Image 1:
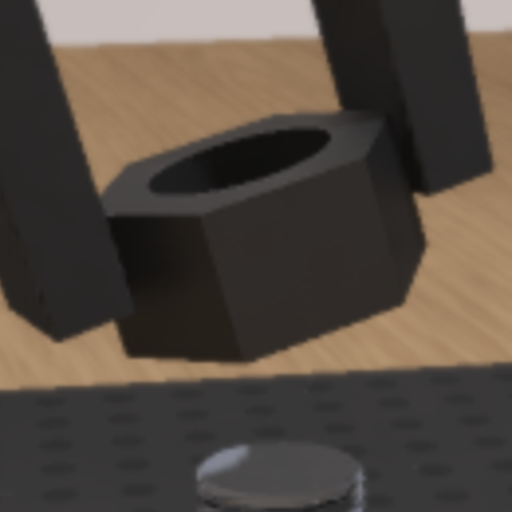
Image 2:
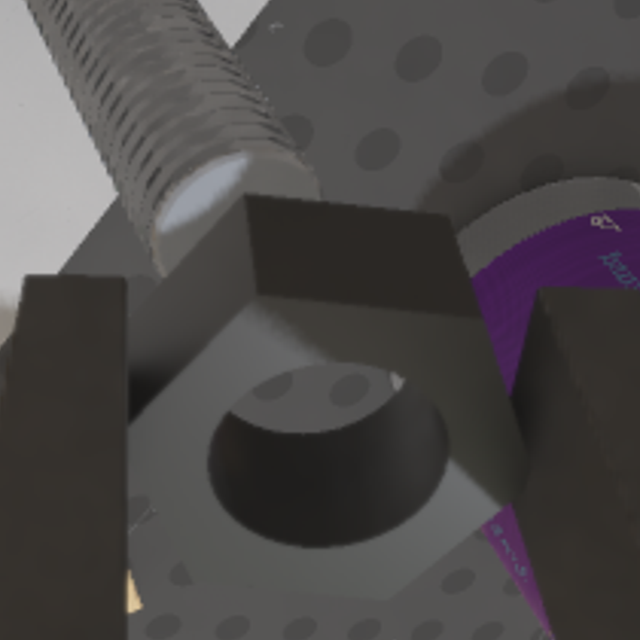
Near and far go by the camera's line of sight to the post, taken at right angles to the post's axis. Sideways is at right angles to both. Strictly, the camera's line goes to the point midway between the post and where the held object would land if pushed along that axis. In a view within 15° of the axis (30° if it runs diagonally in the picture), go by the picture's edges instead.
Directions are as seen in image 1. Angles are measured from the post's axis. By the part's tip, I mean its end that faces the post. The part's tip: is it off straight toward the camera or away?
Away, by 3°.

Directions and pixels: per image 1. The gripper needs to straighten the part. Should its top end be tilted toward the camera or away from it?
away

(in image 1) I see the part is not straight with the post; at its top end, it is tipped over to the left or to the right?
It is tipped to the left.

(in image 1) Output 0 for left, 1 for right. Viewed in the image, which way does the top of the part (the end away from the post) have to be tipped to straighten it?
1
